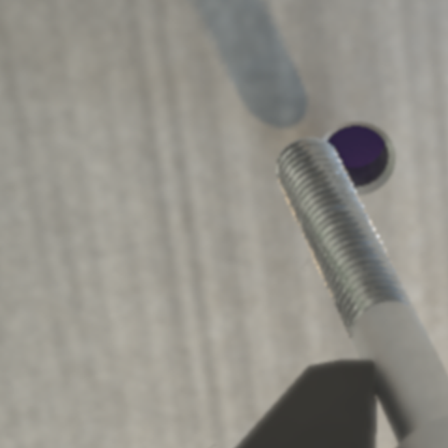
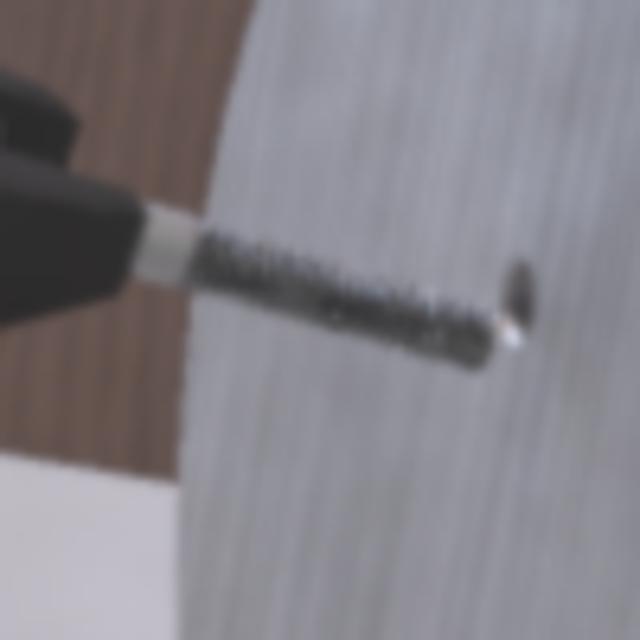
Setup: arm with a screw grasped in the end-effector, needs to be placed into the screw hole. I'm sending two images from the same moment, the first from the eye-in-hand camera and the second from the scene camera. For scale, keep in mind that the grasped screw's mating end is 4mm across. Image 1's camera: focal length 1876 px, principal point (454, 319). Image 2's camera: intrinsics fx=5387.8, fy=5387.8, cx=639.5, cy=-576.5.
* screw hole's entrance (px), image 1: (355, 158)
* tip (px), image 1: (305, 163)
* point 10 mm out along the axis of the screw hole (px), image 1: (363, 222)
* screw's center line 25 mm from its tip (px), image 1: (424, 411)
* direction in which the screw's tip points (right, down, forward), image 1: [-0.31, -0.58, 0.76]
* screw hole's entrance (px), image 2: (517, 299)
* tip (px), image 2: (488, 342)
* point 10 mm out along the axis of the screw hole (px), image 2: (347, 296)
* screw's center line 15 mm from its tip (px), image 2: (230, 266)
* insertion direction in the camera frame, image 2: [0.91, 0.08, 0.40]
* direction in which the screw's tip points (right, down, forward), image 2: [0.92, 0.31, 0.24]
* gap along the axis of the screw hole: 2.7 mm
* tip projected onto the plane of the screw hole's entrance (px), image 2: (533, 342)
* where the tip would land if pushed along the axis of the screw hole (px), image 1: (304, 147)
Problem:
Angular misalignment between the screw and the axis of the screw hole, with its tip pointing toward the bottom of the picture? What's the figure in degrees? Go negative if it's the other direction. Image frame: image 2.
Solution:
14.9
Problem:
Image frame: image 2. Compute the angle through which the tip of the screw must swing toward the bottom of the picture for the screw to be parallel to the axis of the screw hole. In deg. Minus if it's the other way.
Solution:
-14.9
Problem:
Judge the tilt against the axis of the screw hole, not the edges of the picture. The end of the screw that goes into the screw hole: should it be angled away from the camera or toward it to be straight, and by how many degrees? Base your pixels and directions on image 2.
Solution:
Away from the camera, 6.8°
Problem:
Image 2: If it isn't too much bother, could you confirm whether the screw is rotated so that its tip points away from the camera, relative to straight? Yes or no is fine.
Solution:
No
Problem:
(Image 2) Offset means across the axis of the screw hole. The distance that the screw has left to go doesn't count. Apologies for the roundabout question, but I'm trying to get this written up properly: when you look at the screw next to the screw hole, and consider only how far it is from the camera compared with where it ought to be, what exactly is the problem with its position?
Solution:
It's too close to the camera
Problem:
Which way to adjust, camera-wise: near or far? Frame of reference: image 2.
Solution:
Far.
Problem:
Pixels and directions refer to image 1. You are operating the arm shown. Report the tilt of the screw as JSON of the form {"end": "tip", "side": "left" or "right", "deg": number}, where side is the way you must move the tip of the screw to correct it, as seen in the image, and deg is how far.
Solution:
{"end": "tip", "side": "right", "deg": 12.3}
